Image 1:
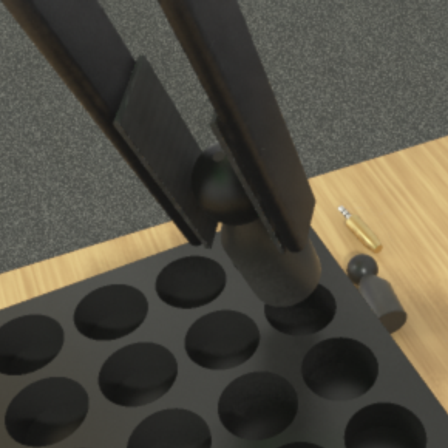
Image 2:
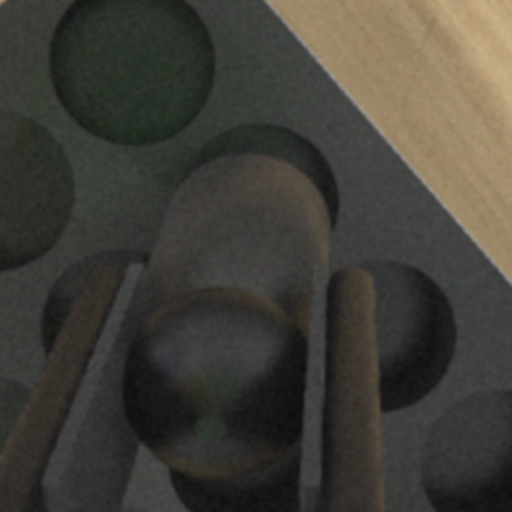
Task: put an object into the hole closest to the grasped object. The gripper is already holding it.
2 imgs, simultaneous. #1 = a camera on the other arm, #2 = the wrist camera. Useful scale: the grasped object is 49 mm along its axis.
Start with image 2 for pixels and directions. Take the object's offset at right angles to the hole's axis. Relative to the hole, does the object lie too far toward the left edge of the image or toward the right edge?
It lies too far toward the left edge.

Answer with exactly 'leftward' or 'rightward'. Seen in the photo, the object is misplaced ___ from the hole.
leftward

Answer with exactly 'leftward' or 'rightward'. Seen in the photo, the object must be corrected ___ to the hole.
rightward

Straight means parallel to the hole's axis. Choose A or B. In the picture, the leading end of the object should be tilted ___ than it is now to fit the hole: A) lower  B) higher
A

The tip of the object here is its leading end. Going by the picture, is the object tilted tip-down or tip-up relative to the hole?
tip-up

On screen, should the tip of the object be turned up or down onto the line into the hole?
down

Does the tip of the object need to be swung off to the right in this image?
No.

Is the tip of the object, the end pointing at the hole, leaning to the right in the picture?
Yes

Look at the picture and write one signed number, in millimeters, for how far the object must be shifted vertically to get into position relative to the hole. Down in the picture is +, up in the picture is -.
-2.2 mm
